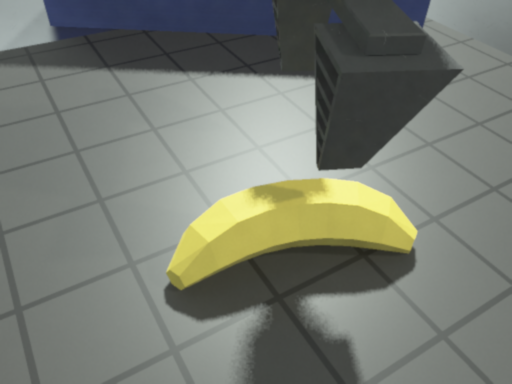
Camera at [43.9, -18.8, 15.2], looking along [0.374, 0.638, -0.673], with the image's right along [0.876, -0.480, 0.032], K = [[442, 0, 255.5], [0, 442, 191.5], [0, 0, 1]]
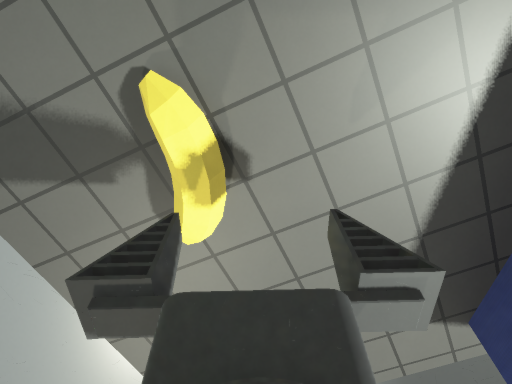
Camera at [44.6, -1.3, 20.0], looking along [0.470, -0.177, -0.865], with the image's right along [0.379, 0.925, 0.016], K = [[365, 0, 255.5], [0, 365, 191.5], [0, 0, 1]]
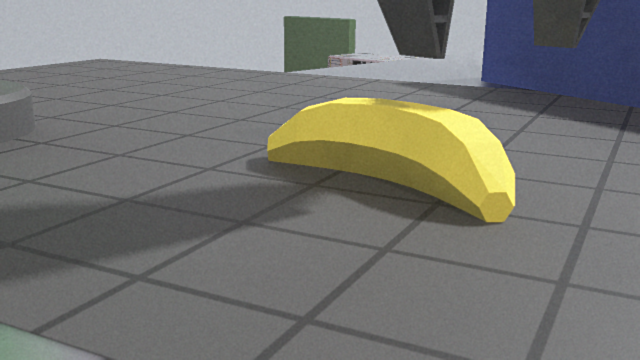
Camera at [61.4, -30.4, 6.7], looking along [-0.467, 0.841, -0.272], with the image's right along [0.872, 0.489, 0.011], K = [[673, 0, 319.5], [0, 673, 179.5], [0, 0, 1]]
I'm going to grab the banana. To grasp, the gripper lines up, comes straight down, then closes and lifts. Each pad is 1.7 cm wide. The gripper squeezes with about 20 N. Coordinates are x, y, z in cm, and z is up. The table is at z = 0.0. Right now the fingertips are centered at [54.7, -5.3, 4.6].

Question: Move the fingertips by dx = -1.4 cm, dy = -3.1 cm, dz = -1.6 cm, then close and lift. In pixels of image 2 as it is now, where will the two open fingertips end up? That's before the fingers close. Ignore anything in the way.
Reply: [123, 207] and [262, 203]

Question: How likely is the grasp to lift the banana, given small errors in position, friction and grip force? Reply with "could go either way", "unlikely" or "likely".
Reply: unlikely

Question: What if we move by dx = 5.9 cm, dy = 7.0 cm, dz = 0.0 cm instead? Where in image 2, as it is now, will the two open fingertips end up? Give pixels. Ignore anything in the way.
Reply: [343, 265] and [479, 262]

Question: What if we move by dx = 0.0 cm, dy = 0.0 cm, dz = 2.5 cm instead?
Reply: [171, 258] and [338, 254]

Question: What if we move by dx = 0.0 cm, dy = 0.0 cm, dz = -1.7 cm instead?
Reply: [185, 208] and [322, 205]
